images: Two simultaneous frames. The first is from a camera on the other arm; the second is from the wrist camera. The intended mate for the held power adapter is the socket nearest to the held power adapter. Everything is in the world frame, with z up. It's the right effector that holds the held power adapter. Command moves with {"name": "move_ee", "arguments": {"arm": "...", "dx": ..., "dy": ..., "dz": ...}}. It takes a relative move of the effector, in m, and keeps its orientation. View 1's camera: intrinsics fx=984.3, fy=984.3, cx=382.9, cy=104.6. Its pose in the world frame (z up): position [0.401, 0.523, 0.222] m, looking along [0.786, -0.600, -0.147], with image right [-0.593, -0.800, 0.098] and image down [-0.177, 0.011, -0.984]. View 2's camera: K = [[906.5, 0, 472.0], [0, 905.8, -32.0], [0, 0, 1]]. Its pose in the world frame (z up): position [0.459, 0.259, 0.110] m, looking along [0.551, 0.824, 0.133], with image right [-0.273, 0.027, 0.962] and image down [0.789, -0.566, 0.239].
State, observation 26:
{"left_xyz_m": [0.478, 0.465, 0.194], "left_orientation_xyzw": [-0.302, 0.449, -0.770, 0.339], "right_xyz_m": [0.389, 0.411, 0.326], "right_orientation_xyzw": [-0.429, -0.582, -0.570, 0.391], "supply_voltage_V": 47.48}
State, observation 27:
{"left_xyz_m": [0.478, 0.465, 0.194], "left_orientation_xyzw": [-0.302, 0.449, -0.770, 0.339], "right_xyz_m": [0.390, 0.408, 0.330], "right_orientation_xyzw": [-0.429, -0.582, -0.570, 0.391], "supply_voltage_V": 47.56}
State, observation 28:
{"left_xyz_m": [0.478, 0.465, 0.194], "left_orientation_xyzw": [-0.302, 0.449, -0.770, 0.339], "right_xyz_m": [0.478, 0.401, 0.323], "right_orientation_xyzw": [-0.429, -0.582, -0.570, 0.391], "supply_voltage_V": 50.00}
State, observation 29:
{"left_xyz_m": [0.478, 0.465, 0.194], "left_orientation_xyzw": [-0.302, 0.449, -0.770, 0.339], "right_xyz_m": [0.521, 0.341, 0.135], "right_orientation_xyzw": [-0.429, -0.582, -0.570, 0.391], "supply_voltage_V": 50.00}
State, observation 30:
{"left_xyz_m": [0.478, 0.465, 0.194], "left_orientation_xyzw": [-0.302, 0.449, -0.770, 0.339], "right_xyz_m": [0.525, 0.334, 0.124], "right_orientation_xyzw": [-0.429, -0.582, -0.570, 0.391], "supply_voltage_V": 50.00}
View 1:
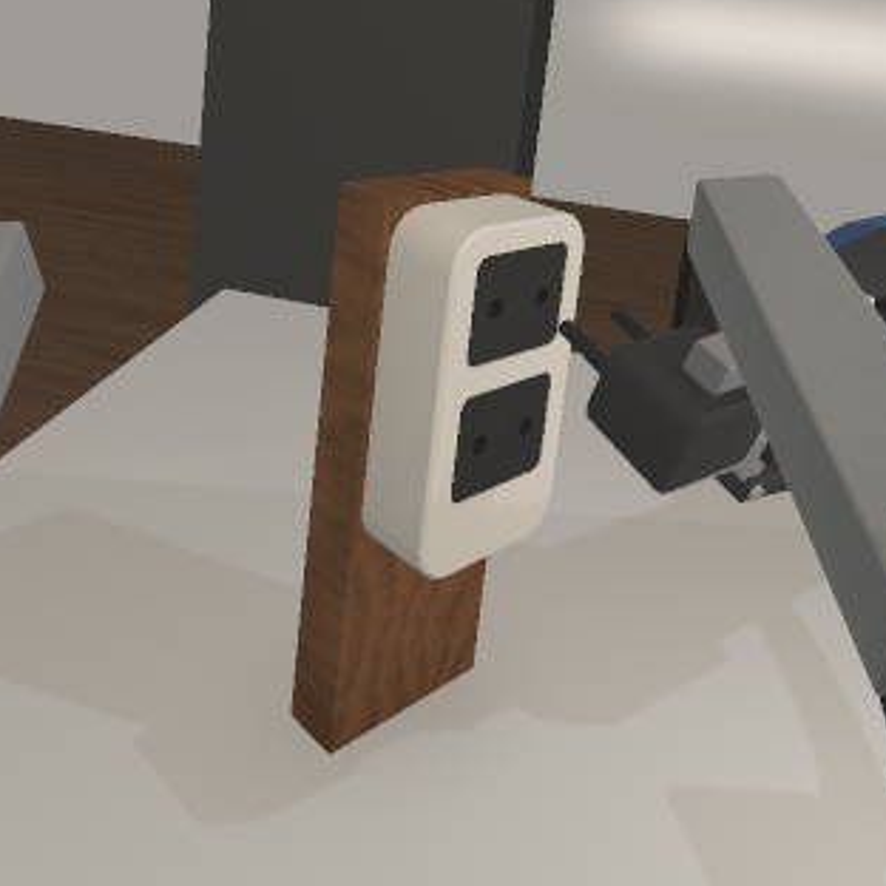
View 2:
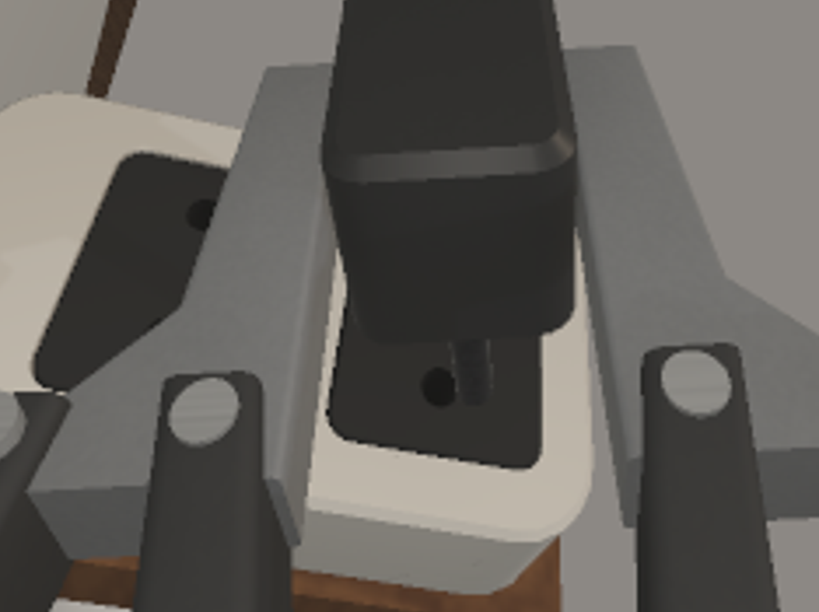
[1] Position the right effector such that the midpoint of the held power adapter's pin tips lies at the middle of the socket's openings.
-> {"name": "move_ee", "arguments": {"arm": "right", "dx": 0.016, "dy": 0.010, "dz": 0.000}}
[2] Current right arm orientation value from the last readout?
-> [-0.429, -0.582, -0.570, 0.391]
